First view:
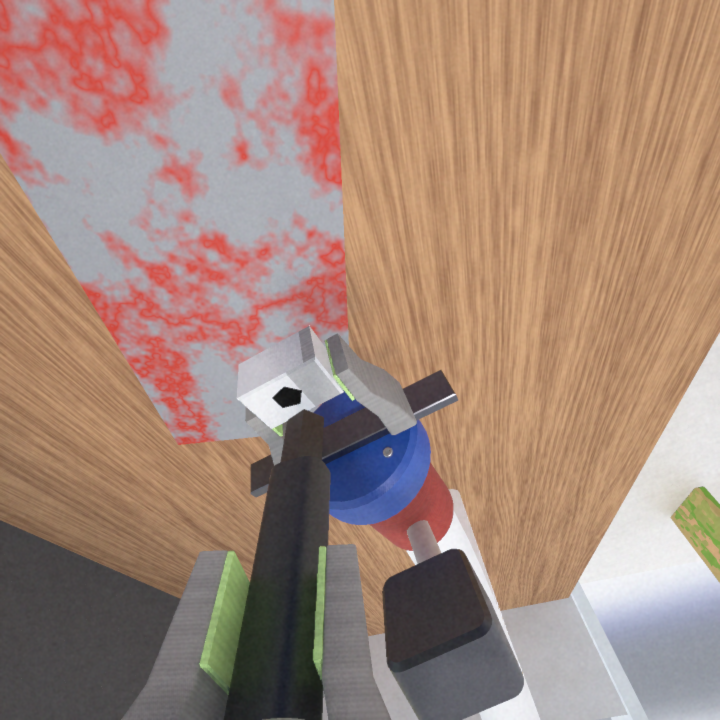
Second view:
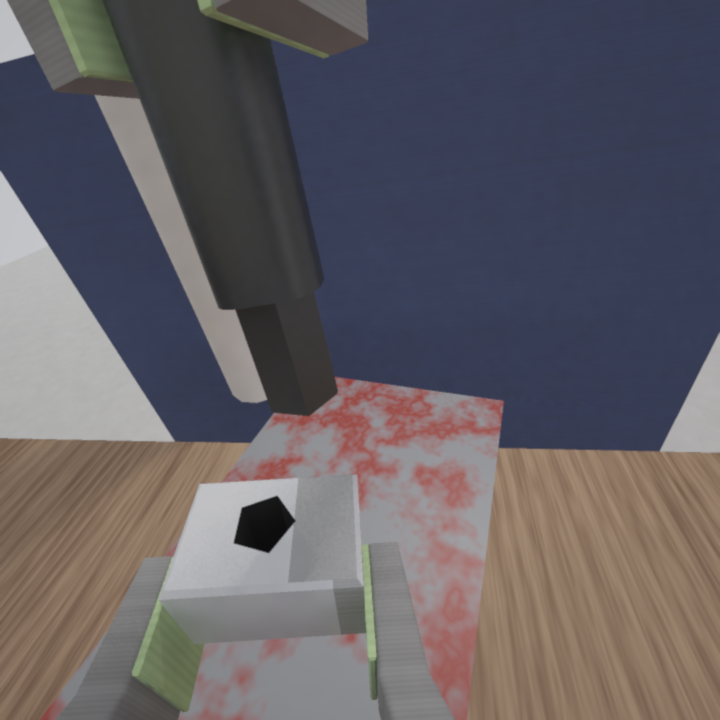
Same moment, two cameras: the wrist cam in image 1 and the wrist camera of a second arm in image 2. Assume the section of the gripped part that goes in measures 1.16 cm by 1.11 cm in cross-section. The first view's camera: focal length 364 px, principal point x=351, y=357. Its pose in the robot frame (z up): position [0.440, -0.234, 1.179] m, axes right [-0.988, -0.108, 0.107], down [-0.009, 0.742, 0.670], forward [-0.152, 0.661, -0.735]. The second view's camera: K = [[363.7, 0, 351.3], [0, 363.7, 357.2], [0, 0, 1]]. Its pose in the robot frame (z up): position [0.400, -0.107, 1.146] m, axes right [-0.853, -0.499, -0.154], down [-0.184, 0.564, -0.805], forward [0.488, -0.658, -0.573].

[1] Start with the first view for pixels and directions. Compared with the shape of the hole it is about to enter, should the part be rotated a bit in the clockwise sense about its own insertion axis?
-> No

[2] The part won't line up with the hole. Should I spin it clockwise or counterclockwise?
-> Spin it 5° counterclockwise.

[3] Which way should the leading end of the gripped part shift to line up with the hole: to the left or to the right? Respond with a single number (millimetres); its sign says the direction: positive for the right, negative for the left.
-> -5

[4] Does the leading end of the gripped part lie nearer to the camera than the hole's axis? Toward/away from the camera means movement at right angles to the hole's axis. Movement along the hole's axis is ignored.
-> yes

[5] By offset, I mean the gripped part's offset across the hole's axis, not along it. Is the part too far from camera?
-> No

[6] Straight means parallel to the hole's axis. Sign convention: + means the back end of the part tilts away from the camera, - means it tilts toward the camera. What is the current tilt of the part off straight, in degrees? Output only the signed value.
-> -3

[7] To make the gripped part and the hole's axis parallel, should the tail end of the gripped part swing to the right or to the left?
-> right
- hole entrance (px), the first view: x=288, y=397
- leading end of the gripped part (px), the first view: x=306, y=421
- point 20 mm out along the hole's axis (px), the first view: x=291, y=438
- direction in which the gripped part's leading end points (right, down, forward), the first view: [-0.02, -0.59, 0.81]
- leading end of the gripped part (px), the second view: x=304, y=398
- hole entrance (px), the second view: x=263, y=523
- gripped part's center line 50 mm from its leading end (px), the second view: x=194, y=27
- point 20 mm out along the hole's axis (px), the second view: x=240, y=453
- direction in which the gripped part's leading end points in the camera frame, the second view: [0.19, 0.87, 0.45]
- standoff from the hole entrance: 24 mm
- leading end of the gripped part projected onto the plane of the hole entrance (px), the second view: x=318, y=483
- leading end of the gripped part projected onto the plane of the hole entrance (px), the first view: x=300, y=372

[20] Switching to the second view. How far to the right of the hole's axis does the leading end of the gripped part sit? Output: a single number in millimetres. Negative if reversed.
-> 12
